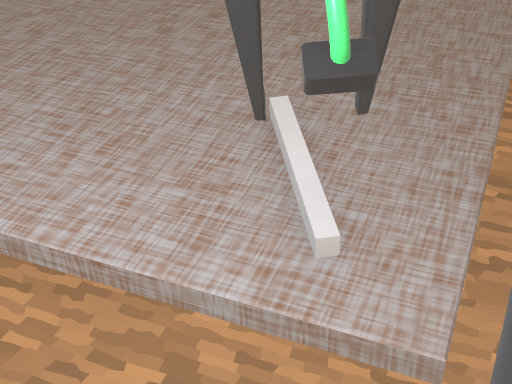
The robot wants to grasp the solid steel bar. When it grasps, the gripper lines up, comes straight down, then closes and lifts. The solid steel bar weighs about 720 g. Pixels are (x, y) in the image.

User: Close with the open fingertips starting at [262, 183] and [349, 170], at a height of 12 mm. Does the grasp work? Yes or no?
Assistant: Yes
